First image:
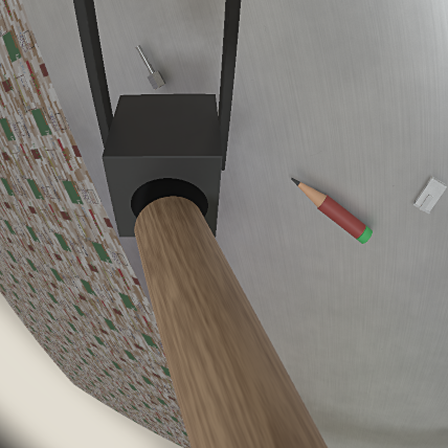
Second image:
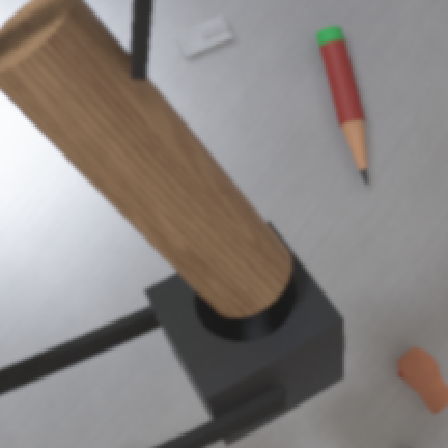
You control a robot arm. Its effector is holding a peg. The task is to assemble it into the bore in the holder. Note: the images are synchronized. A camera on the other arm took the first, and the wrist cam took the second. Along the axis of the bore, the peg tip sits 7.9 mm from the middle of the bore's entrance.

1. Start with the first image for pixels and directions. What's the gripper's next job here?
Swing the peg's rear end 13° left and 17° away from the camera, pivoting on its tip. Move the peg 2.4 mm towards the camera. Then slide it straight in.
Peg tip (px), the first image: (169, 227)
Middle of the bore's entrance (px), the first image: (169, 206)
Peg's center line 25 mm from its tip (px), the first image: (185, 270)
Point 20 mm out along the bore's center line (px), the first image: (167, 249)
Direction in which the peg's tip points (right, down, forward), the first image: [-0.25, -0.47, 0.84]
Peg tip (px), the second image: (249, 276)
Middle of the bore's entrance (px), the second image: (245, 295)
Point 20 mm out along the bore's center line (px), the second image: (235, 257)
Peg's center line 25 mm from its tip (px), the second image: (202, 224)
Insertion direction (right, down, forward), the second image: [0.29, 0.68, 0.68]
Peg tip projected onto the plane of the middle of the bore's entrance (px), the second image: (252, 290)
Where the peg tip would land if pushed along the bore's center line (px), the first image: (170, 211)

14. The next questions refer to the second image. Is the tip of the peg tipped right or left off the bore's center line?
Right

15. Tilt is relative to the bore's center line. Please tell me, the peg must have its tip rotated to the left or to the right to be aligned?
To the left.
